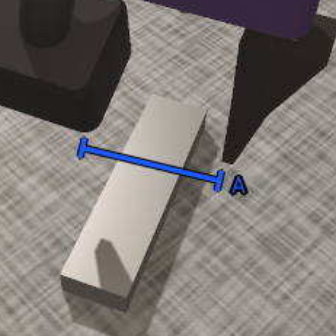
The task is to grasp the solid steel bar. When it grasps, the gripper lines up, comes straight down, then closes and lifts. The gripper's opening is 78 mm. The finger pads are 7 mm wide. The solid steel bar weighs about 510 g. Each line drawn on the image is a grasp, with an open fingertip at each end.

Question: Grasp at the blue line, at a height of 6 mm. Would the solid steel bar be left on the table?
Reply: No.
